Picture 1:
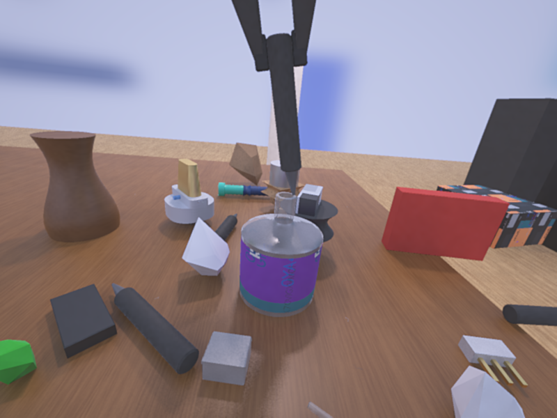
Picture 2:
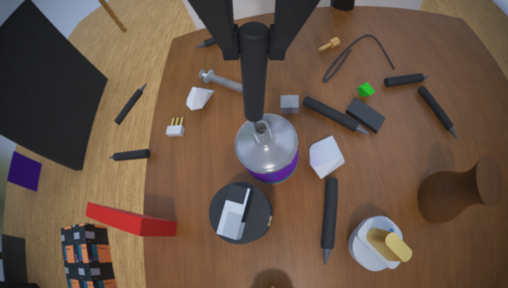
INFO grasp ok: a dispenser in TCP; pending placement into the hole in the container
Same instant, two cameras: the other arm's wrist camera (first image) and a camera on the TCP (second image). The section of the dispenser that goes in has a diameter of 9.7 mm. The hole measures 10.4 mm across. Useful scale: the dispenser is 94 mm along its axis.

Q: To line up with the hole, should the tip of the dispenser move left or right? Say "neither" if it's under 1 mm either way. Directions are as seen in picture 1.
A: Left
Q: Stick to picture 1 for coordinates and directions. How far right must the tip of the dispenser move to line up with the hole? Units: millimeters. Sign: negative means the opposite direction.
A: -5.3
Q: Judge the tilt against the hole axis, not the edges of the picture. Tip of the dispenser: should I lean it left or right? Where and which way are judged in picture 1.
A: Left.
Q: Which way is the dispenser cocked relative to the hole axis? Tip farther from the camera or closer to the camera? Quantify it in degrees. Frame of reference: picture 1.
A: Farther, 1°
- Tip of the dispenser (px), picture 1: (293, 194)
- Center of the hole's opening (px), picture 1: (286, 195)
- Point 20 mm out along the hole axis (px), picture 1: (288, 167)
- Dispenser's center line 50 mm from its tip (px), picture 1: (286, 119)
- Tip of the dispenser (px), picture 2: (253, 125)
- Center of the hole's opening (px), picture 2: (260, 127)
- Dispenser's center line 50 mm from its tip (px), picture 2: (253, 87)
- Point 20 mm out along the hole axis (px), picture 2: (255, 115)
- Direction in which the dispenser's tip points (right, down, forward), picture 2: [0.00, 0.39, 0.92]
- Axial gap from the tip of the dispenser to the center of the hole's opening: 1.4 mm
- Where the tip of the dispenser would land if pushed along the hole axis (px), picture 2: (254, 126)
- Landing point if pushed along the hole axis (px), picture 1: (293, 196)
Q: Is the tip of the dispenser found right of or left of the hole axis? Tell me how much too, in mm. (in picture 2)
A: Left, 4.4 mm
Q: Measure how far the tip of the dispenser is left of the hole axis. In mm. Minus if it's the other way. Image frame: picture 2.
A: 4.4
